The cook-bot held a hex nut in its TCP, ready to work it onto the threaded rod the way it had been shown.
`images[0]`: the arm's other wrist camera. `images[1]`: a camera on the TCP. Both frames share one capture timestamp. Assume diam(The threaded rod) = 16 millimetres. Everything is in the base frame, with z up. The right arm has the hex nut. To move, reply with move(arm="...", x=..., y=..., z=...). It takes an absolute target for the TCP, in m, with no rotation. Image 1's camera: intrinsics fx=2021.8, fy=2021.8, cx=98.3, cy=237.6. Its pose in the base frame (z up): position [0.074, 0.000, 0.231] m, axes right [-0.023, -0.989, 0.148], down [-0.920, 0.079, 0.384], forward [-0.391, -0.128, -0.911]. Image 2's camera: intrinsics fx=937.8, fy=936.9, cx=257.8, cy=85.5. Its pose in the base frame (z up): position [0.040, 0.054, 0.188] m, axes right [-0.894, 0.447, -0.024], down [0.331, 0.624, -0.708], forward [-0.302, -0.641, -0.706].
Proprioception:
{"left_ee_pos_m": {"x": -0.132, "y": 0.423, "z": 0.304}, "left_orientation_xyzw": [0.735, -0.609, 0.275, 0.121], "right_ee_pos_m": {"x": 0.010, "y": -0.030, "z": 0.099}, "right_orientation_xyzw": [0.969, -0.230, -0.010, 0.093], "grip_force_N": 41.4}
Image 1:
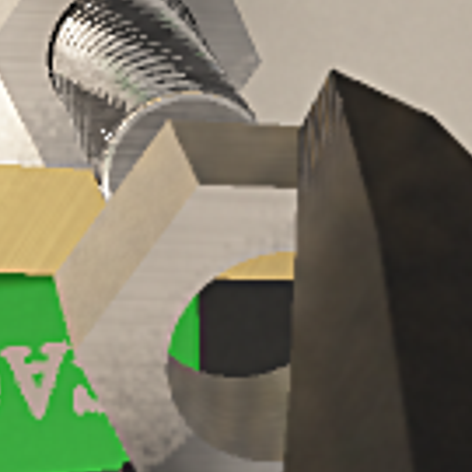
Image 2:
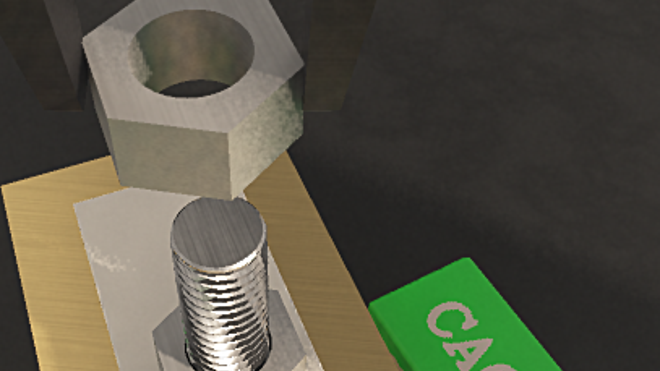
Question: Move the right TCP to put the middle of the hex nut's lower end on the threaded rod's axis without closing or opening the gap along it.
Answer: move(arm="right", x=0.008, y=-0.031, z=0.099)
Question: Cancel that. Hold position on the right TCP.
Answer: move(arm="right", x=0.010, y=-0.030, z=0.099)
